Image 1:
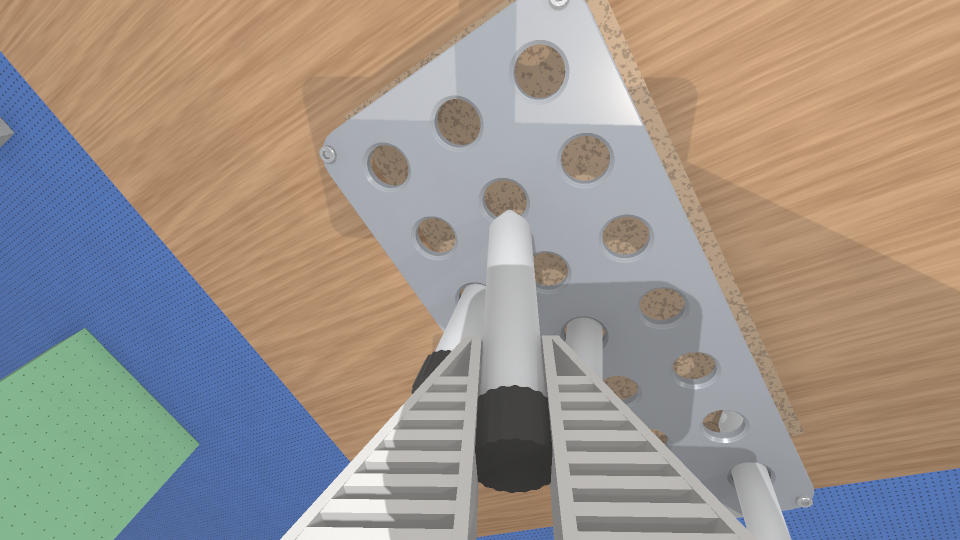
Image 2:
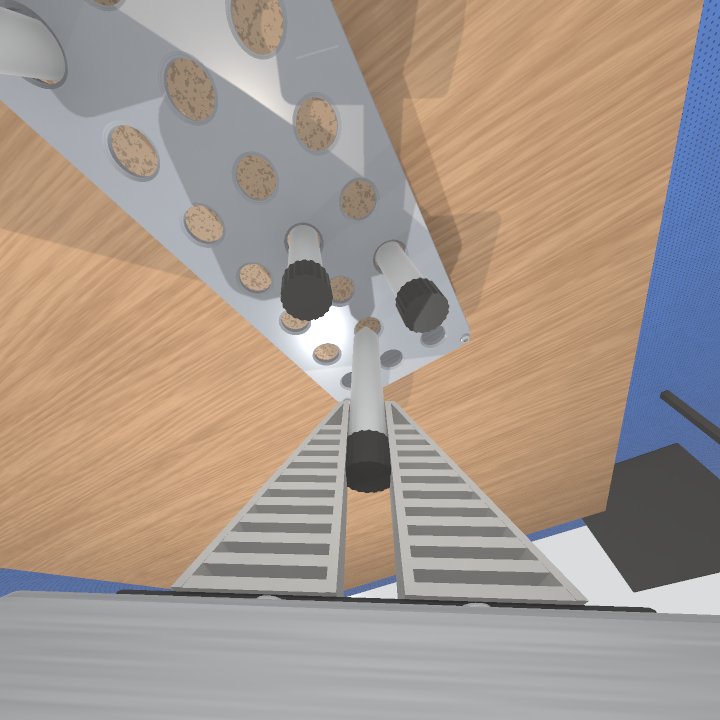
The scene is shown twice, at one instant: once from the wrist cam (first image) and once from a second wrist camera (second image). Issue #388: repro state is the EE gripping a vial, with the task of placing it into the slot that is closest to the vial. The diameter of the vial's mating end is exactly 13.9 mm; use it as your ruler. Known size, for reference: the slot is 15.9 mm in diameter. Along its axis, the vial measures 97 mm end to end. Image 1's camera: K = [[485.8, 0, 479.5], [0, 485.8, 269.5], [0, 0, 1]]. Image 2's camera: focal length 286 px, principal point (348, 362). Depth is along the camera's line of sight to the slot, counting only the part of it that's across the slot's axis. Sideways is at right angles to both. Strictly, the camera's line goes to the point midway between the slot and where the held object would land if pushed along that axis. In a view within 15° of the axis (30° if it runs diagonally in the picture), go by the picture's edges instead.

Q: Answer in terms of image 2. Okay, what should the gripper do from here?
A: Swing the vial's tail end 7.8 degrees to the right and 8.7 degrees further from the camera, pivoting on its tip. Shift the vial 2 mm to the right and 3 mm further from the camera. Then push it straight in.
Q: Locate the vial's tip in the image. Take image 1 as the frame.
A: (509, 214)
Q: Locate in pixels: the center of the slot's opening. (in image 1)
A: (503, 203)
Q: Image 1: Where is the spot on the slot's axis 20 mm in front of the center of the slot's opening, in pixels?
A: (492, 226)
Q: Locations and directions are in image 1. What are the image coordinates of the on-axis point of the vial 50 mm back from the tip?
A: (511, 305)
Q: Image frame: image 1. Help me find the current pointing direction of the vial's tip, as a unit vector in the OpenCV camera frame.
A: [0.04, -0.58, 0.82]
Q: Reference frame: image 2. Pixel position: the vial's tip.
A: (365, 329)
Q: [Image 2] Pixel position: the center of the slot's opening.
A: (368, 329)
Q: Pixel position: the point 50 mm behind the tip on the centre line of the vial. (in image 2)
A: (366, 383)
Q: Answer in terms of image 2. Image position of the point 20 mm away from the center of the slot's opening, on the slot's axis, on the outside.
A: (375, 350)
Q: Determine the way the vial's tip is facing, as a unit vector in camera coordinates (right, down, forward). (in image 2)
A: [0.04, -0.58, 0.82]
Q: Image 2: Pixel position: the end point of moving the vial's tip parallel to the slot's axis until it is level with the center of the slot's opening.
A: (364, 326)
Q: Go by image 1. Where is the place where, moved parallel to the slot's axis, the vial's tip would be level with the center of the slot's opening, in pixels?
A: (510, 210)
